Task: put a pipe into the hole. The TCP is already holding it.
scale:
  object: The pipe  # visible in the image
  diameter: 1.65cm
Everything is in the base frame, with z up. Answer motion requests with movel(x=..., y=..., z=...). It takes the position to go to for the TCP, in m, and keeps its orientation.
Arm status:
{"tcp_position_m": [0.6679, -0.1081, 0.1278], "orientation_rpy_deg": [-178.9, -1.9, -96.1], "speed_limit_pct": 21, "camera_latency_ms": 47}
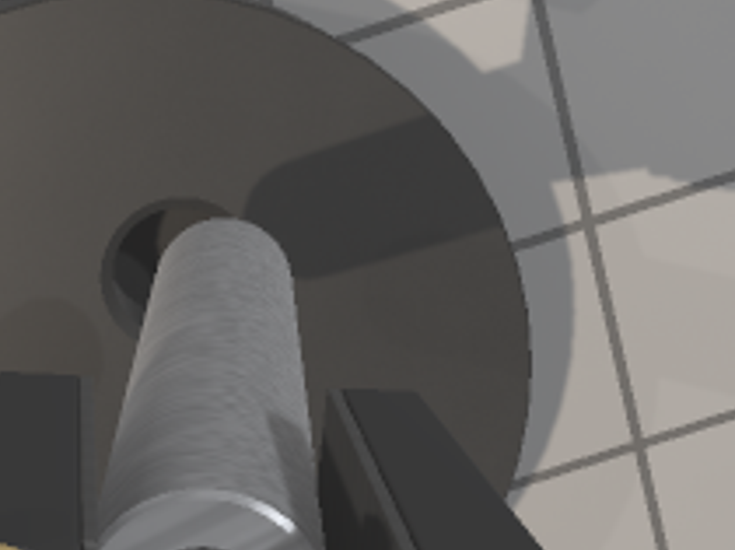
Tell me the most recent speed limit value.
21%
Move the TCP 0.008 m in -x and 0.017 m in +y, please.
movel(x=0.6599, y=-0.0911, z=0.1278)
